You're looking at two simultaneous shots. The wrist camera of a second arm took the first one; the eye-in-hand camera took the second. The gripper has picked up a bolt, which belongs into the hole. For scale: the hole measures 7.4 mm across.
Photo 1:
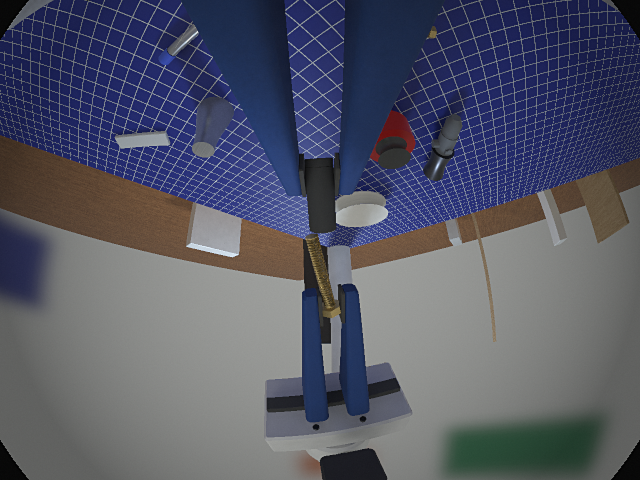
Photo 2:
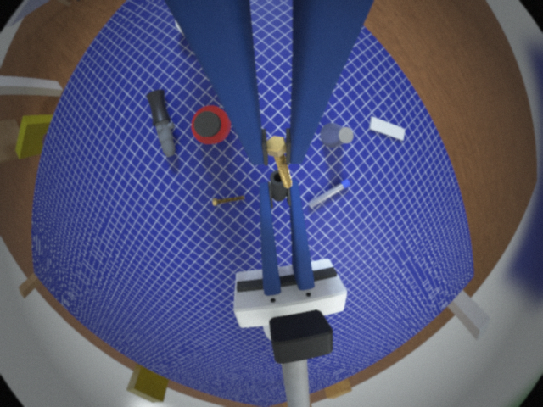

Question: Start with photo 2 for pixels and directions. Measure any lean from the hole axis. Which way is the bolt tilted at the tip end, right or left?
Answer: Right
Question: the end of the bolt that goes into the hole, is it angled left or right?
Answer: right
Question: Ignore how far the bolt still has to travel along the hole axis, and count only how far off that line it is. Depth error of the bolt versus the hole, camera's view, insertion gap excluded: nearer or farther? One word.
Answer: nearer
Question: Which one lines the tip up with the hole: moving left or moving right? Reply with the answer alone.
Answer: Left
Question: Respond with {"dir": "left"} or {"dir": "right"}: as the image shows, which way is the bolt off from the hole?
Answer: {"dir": "right"}
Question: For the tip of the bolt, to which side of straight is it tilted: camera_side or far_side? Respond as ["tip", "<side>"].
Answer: ["tip", "camera_side"]
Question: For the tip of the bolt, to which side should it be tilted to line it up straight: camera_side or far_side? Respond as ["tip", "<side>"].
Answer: ["tip", "far_side"]
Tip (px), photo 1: [311, 235]
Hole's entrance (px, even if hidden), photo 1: [322, 229]
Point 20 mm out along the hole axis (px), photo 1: [325, 269]
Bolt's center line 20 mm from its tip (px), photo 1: [321, 274]
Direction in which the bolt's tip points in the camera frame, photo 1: [-0.22, -0.89, -0.39]
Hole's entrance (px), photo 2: [278, 177]
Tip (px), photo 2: [287, 184]
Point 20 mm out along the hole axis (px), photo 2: [278, 162]
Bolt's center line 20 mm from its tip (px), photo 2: [283, 168]
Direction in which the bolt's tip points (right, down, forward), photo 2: [0.21, 0.37, 0.90]
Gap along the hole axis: 0.6 mm
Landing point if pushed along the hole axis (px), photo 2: [287, 184]
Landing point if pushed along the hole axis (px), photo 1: [311, 234]
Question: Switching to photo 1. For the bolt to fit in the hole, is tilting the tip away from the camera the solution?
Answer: Yes
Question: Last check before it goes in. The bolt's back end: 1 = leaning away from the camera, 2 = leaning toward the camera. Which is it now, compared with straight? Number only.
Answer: 1
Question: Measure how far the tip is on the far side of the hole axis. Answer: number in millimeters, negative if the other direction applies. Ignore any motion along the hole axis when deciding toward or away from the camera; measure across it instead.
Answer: -6.2
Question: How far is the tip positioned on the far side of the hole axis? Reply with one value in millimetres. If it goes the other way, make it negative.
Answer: -6.2
